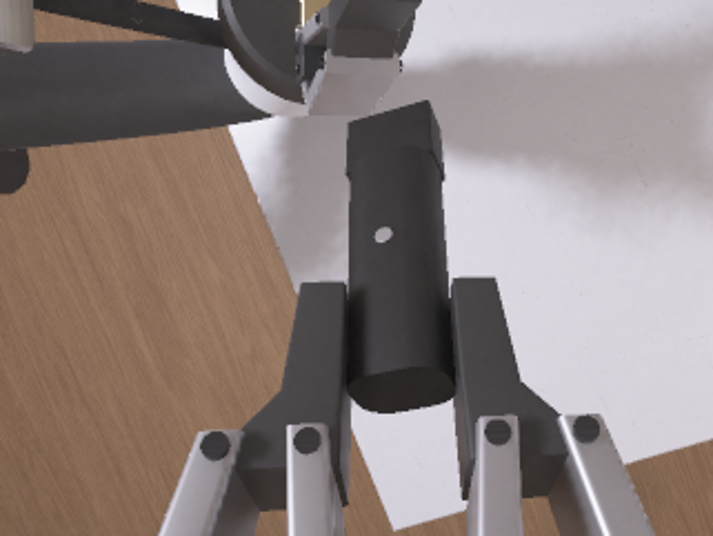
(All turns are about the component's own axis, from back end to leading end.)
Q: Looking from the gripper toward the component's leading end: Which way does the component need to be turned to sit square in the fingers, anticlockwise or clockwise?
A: Clockwise
